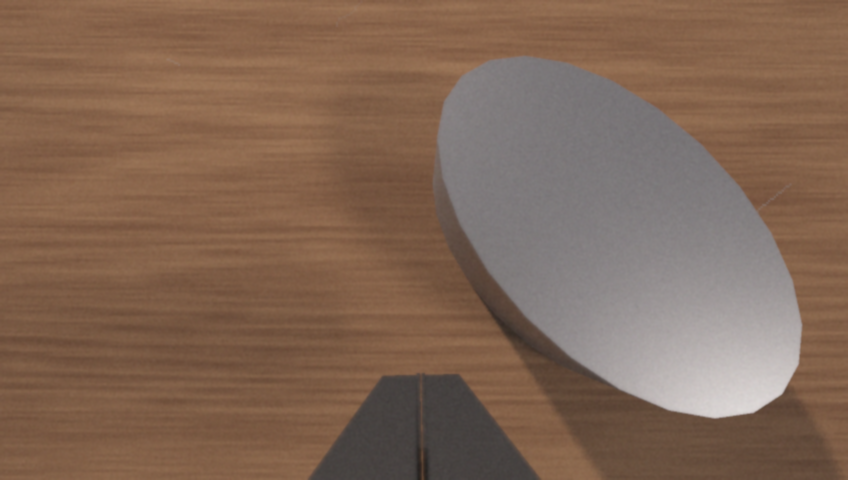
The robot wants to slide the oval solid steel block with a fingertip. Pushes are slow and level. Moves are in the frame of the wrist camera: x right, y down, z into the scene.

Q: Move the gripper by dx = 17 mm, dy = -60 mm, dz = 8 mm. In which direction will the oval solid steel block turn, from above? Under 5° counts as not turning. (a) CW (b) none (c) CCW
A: a

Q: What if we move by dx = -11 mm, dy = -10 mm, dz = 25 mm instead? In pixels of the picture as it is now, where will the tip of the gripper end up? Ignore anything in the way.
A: [376, 319]

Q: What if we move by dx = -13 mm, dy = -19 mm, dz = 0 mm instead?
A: [349, 290]

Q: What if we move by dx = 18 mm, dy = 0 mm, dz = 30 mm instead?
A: [496, 356]

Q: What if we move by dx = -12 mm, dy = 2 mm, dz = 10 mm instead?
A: [361, 386]

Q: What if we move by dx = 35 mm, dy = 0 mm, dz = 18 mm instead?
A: [578, 367]

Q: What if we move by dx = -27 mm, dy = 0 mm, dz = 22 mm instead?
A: [302, 363]
